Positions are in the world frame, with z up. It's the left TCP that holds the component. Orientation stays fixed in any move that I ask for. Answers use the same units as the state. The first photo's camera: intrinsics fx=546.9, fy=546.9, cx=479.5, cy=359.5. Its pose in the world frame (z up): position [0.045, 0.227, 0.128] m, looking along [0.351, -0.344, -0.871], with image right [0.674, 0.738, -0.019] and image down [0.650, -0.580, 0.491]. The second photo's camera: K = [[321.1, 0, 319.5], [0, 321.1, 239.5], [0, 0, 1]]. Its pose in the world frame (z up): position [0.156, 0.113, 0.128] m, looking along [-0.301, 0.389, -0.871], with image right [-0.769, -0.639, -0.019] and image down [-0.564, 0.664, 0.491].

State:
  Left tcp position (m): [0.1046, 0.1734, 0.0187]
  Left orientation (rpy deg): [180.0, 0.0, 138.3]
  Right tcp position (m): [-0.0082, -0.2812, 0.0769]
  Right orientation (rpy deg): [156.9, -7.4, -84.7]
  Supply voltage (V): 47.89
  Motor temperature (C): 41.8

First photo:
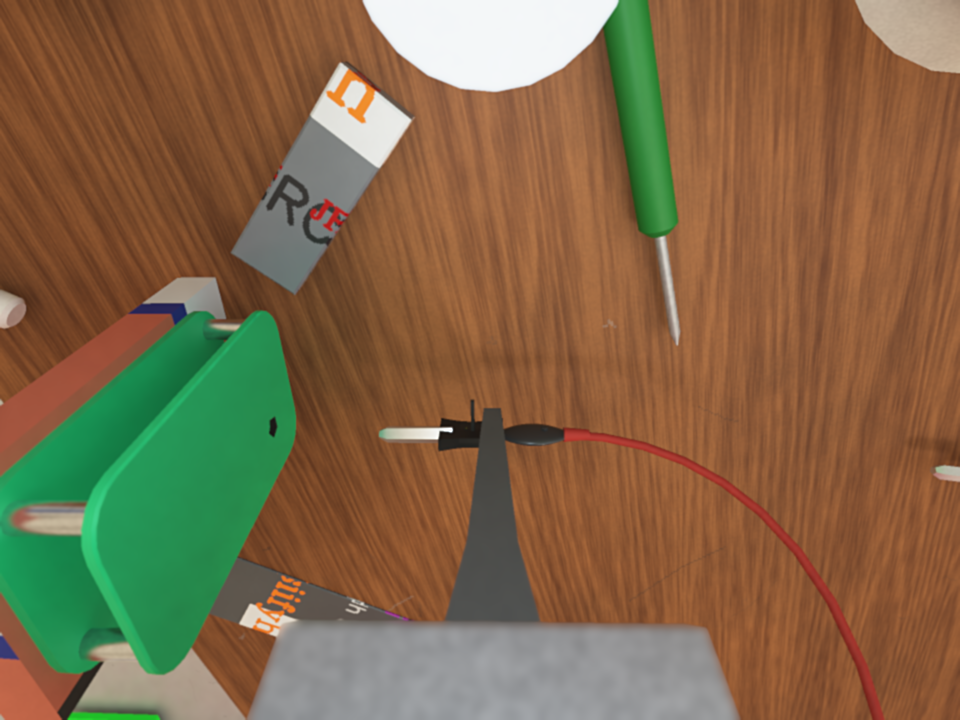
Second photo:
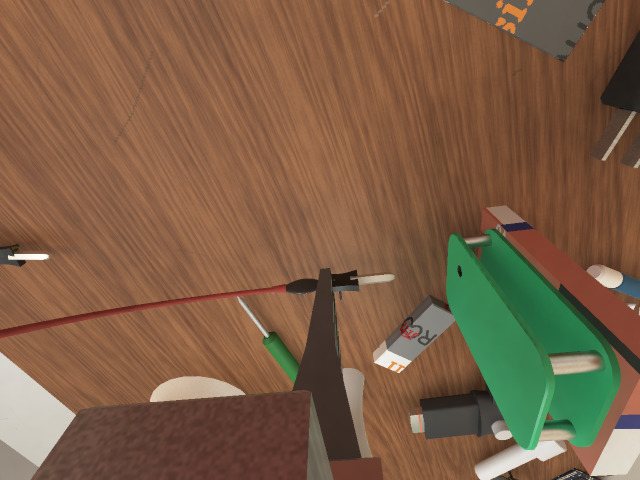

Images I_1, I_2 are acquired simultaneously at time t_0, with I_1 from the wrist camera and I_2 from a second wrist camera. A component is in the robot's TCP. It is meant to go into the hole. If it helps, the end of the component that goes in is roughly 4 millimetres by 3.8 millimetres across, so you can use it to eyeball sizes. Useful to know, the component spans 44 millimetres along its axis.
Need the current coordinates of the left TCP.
[0.1046, 0.1734, 0.0187]

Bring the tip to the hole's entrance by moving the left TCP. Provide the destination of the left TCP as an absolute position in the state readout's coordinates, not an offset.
[0.0863, 0.1551, 0.0180]

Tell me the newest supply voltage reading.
47.89 V

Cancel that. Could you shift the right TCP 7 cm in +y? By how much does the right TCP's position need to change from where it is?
[0.0000, 0.0700, 0.0000]
